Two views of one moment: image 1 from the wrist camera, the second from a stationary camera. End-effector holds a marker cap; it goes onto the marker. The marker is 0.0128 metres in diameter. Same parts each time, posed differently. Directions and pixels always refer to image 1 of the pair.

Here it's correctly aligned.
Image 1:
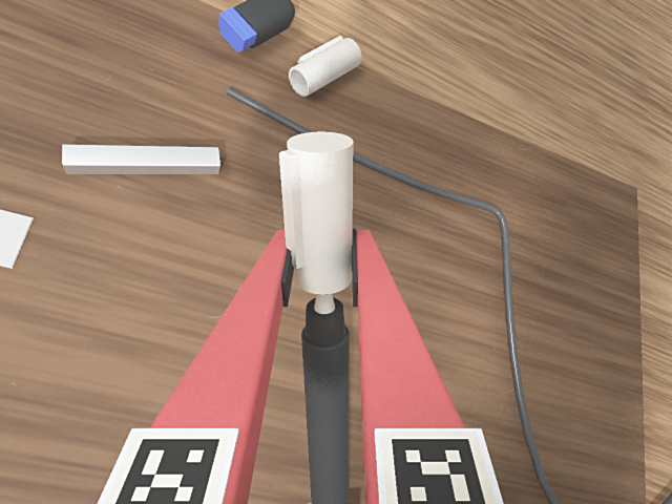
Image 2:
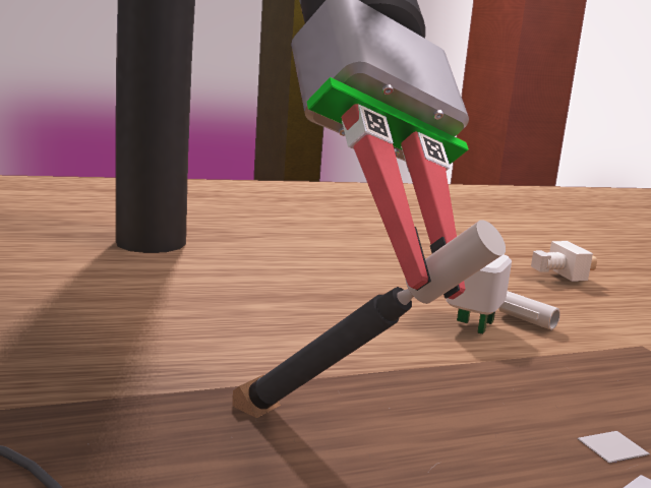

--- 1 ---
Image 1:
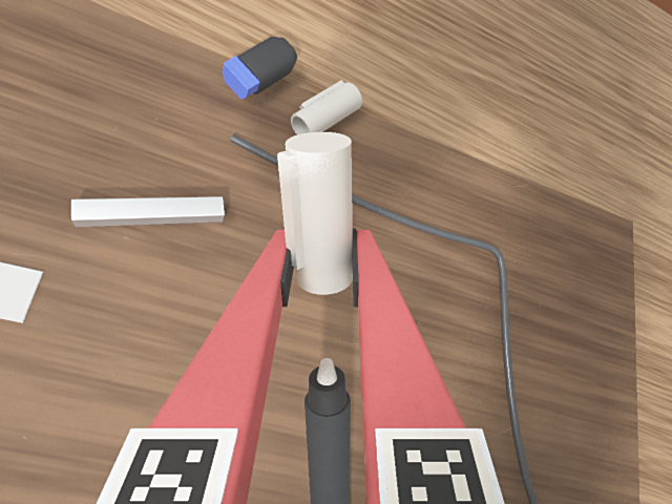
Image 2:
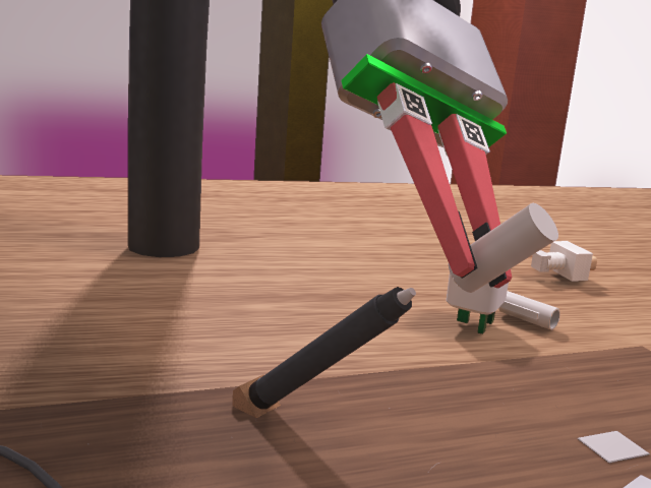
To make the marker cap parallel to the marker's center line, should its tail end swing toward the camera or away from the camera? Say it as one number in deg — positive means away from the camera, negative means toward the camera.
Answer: 0
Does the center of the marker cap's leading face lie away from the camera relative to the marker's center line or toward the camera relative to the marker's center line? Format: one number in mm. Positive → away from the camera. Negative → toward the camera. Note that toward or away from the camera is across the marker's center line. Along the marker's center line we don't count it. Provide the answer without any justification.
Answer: 6.8
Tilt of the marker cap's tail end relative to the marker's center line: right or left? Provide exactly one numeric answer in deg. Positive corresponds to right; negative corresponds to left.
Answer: -1
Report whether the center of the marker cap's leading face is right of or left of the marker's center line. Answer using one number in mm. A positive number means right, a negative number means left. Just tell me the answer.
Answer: 0.2
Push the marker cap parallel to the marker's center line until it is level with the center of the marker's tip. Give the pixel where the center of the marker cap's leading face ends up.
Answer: (326,347)
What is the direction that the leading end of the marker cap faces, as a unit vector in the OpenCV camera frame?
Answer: [0.02, 0.86, 0.52]
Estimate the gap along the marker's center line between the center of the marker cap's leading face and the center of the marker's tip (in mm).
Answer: 26.7

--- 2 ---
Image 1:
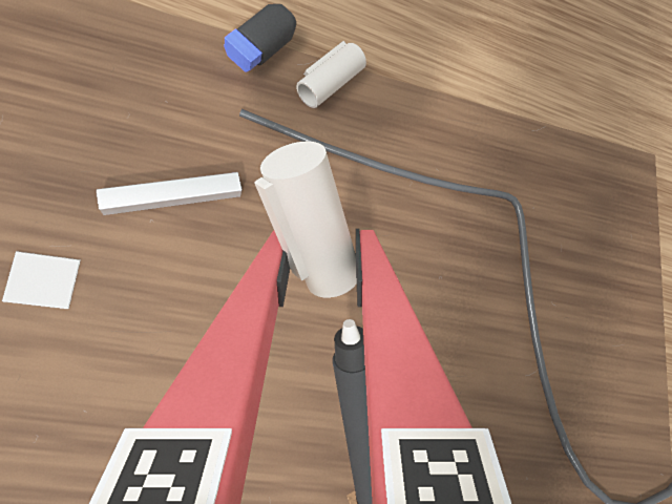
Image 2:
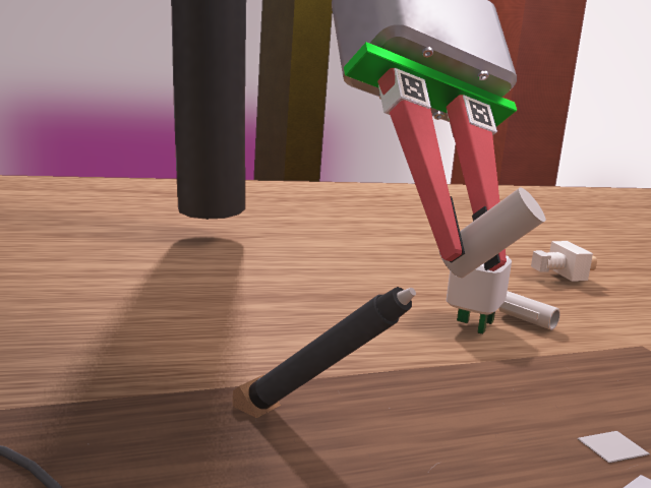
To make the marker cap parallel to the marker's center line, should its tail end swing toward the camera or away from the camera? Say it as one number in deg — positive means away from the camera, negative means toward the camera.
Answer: 5
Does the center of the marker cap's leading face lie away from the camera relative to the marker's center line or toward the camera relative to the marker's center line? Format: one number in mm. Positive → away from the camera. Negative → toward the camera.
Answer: -2.7
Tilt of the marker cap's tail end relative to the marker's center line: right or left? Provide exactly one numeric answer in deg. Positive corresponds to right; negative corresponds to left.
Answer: -8
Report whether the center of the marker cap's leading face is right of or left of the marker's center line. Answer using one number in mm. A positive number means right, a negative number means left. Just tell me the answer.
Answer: -2.7
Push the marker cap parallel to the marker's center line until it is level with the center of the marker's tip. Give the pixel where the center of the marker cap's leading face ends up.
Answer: (341,330)
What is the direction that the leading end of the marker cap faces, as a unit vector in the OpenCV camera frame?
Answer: [0.22, 0.73, 0.65]
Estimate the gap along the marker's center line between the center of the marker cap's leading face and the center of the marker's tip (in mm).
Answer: 22.1

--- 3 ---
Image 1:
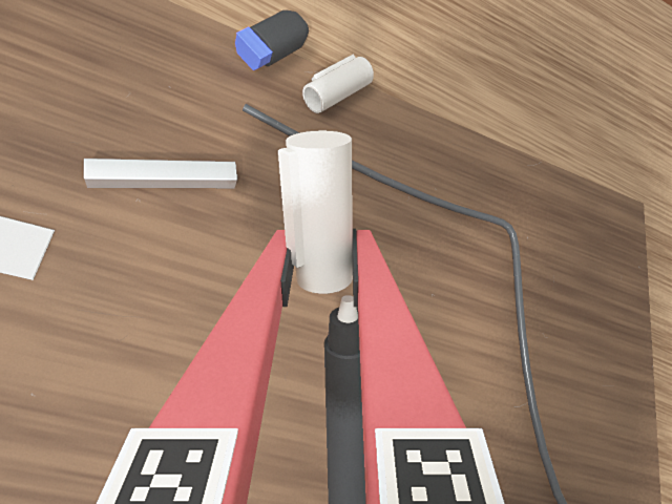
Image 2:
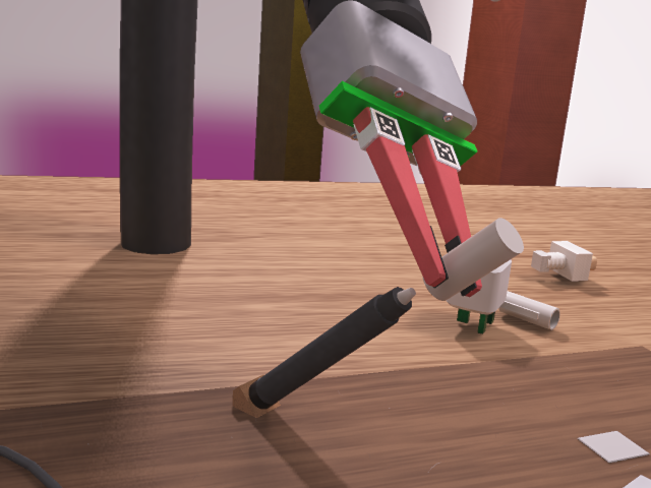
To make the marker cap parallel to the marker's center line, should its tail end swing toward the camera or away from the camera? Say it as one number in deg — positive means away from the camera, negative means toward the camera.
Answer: 0
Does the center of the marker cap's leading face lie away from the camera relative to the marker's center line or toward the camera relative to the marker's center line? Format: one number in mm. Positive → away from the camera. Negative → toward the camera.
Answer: -0.7
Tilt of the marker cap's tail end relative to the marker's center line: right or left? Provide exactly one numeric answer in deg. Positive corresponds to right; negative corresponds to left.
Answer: -1
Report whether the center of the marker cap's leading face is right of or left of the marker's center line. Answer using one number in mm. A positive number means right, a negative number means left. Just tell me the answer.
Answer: -6.9
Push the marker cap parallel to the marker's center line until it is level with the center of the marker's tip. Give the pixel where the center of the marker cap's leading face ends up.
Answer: (325,300)
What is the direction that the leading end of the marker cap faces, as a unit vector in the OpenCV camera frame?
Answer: [0.02, 0.88, 0.48]
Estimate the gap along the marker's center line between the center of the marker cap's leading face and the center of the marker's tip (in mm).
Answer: 7.7

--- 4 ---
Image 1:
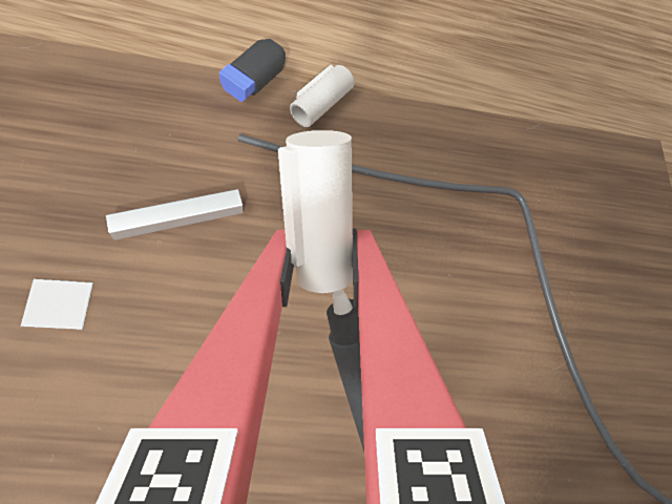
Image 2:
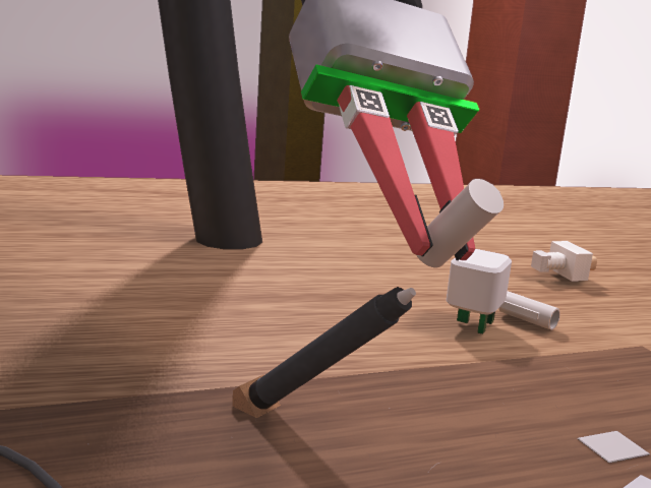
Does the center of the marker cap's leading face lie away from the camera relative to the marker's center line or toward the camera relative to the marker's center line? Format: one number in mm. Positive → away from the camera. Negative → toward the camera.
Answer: -12.2
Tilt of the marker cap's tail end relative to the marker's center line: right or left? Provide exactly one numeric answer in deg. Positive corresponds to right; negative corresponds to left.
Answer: 12
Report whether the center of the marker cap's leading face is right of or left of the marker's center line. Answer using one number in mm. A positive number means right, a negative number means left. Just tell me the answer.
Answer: -2.8
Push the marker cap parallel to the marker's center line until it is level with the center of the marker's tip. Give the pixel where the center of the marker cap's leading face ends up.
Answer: (335,315)
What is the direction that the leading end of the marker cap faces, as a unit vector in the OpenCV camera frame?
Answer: [0.02, 0.89, 0.46]
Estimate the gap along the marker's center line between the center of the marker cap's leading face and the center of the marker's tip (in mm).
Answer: 13.6

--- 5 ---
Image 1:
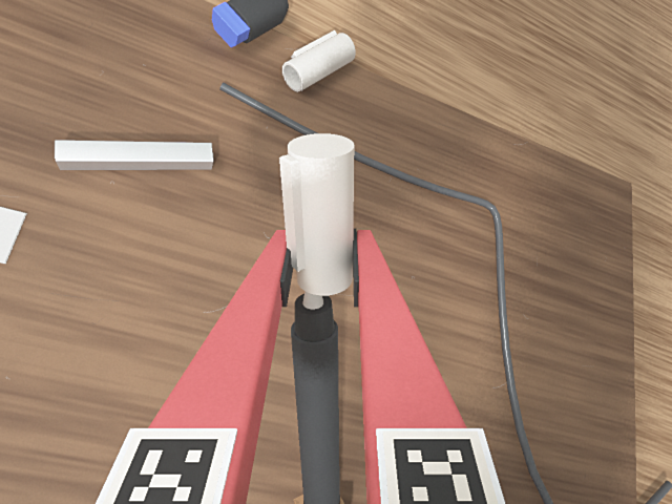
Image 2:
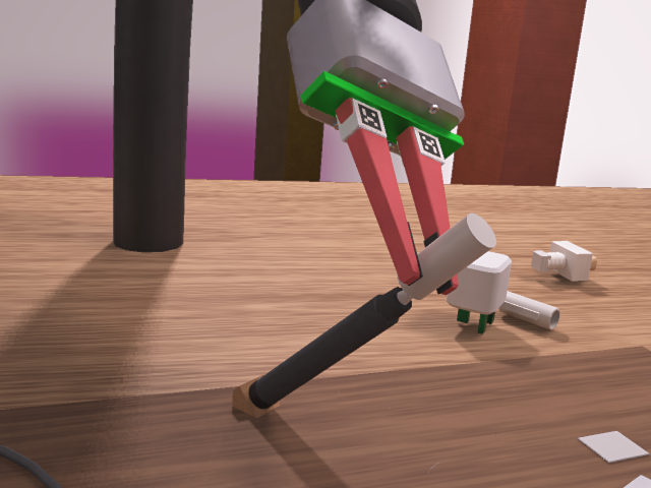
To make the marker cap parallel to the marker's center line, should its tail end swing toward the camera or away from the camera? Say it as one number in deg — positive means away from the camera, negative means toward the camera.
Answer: 2
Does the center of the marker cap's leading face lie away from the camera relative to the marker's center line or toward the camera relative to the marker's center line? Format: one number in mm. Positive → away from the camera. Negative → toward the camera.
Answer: -1.5
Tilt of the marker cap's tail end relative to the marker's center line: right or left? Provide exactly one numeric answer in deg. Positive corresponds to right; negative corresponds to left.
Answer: 0
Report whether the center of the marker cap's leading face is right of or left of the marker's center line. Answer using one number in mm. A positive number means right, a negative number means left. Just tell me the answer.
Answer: 3.7
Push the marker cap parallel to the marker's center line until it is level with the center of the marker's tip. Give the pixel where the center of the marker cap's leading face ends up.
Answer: (325,287)
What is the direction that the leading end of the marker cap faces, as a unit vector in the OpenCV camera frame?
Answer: [0.00, 0.83, 0.56]
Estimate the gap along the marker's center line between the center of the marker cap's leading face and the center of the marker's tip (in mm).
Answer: 3.2
